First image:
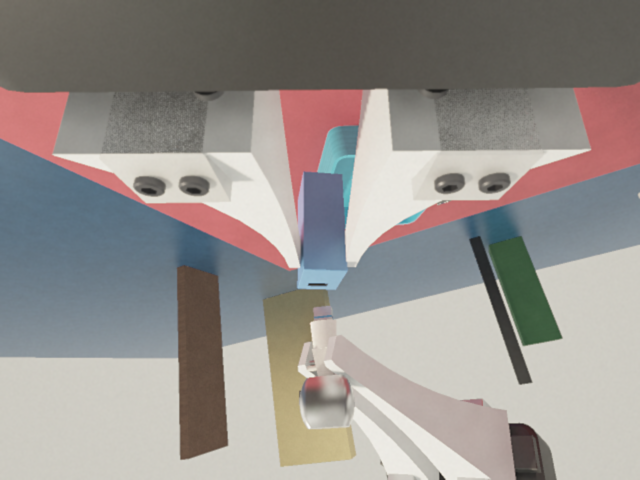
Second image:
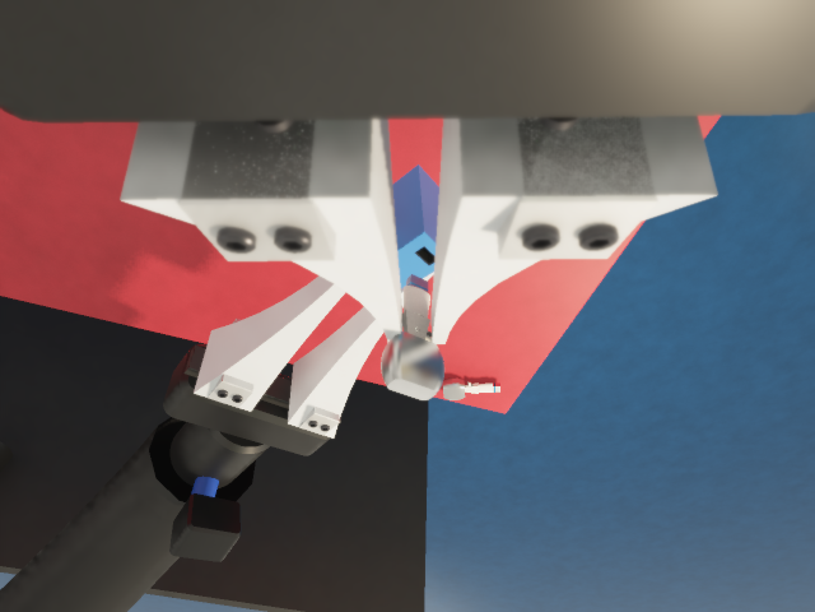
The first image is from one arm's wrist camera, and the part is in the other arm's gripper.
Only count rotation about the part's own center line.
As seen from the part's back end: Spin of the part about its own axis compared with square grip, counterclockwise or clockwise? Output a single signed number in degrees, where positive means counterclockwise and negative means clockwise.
-32

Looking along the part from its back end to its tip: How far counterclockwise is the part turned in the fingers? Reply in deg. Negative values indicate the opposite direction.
-32

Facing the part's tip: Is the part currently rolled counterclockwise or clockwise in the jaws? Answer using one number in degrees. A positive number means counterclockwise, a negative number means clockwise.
+32
